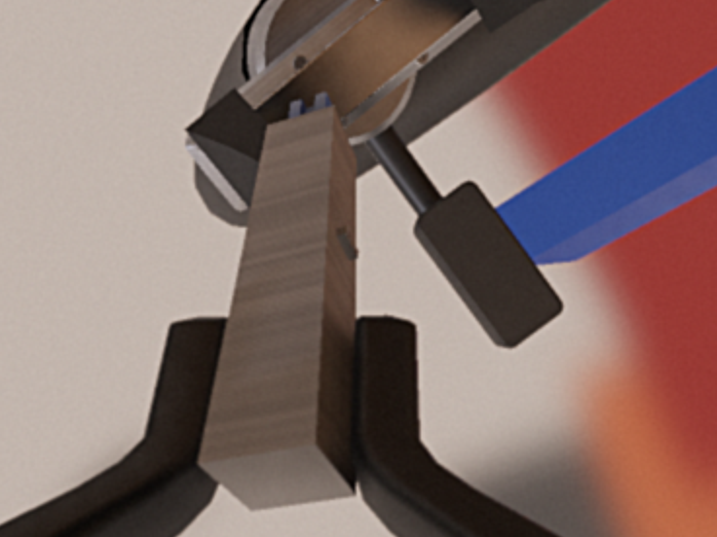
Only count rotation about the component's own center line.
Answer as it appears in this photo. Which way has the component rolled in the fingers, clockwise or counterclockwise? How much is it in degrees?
17° counterclockwise
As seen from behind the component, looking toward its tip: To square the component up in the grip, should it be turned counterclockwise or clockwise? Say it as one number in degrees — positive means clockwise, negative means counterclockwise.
17
